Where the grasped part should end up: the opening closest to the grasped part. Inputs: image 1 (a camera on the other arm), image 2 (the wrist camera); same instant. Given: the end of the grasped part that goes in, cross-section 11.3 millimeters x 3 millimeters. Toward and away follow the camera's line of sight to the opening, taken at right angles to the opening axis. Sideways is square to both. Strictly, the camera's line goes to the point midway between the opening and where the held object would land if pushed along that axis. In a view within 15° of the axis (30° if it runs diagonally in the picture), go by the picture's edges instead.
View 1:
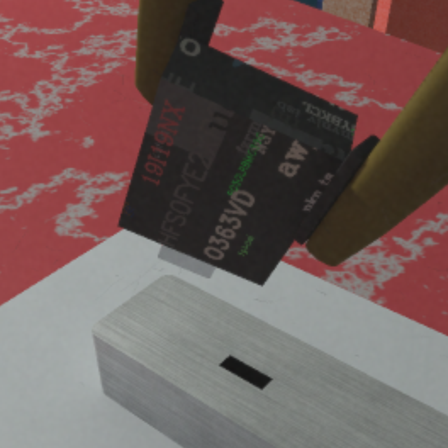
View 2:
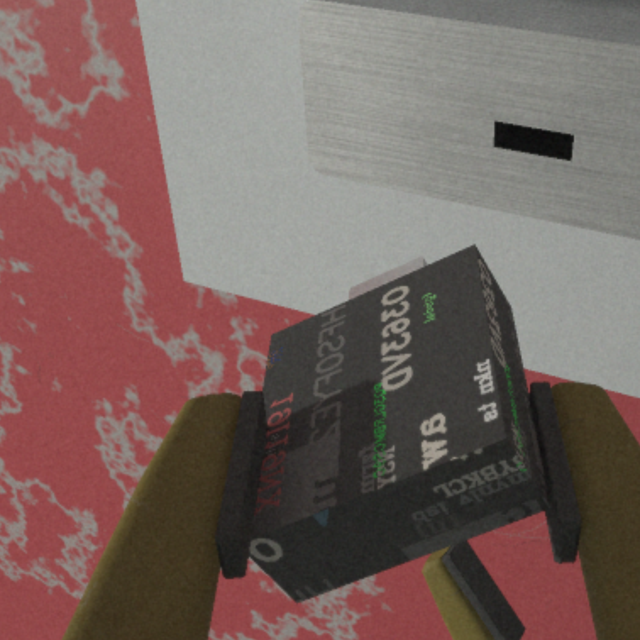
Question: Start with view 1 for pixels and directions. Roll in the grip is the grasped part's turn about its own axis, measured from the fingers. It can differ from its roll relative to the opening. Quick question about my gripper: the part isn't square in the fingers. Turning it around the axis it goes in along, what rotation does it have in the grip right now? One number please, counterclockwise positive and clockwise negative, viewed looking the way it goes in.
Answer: 27°

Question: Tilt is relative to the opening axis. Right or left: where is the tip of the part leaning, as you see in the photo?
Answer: left

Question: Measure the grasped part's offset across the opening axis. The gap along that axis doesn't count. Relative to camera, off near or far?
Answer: Near

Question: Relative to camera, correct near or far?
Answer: Far

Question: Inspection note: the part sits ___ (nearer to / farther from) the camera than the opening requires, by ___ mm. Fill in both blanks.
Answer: Nearer to, 0.7 mm

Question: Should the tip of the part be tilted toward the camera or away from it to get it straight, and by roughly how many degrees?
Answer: Toward the camera, 17°

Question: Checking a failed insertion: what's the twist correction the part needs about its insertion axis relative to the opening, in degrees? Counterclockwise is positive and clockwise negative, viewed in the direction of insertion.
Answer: -27°

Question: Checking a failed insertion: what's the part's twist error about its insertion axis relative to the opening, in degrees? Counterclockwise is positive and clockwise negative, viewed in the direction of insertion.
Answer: 27°

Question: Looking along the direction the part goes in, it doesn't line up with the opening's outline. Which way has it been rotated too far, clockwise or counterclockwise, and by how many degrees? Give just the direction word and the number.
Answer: counterclockwise 27

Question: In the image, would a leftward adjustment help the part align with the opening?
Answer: No

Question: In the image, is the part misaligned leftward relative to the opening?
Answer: Yes
